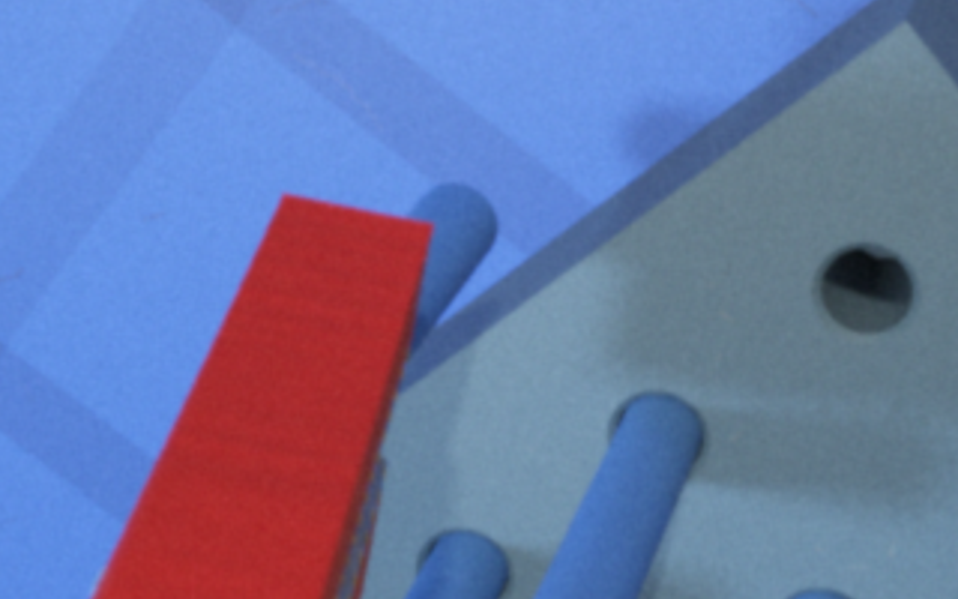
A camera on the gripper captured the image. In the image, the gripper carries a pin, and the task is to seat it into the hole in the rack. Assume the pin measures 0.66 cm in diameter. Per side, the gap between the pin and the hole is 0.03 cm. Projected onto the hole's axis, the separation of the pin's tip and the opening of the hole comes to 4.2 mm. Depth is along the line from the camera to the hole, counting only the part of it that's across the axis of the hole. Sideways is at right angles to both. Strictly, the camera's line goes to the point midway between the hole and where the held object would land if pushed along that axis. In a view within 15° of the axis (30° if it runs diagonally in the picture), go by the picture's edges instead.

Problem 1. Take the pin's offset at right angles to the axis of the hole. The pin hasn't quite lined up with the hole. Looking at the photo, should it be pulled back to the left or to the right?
It should be pulled back to the right.

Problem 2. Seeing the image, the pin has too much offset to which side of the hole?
The left

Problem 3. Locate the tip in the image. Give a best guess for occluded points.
(459, 220)

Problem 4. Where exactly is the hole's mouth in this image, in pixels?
(866, 294)

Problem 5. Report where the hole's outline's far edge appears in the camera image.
(844, 331)

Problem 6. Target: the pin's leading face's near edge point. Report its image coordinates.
(471, 194)

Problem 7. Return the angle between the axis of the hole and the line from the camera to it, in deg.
22°

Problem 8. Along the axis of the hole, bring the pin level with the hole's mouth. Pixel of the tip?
(473, 202)

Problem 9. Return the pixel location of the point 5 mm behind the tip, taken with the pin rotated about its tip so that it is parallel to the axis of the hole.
(442, 241)
